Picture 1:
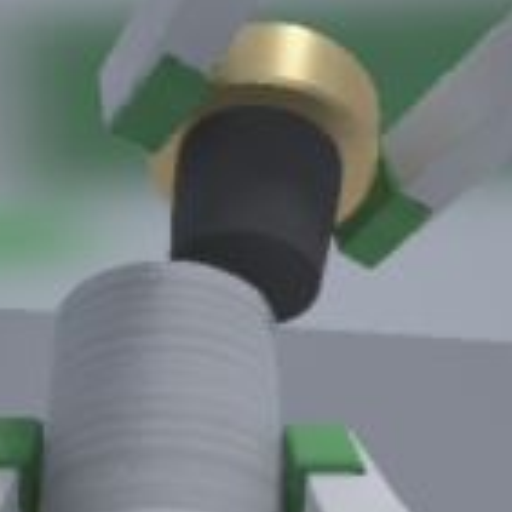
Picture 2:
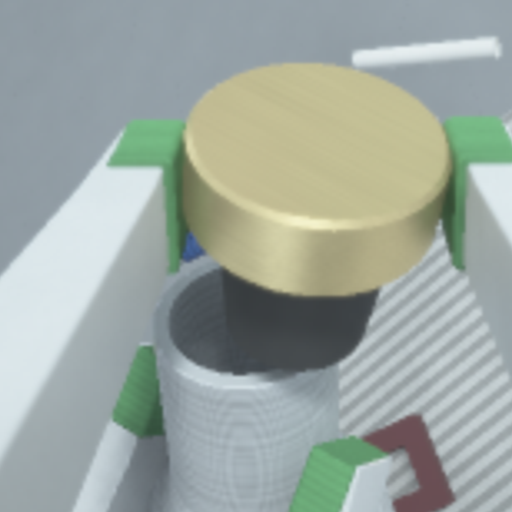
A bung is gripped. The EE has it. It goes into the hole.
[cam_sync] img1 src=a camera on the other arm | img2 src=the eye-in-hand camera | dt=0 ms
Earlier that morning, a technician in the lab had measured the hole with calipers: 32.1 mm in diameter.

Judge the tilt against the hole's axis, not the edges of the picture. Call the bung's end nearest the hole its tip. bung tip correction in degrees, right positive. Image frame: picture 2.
6
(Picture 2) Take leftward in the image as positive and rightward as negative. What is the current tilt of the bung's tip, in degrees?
6°
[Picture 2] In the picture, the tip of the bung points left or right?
left
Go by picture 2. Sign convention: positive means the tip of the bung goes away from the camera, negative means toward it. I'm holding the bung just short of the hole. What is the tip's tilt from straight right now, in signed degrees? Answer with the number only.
4
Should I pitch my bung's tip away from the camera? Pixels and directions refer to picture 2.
No.
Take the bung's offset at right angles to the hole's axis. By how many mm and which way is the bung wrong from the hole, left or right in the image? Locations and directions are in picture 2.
9.8 mm right
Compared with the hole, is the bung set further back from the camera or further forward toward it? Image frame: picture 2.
Further forward
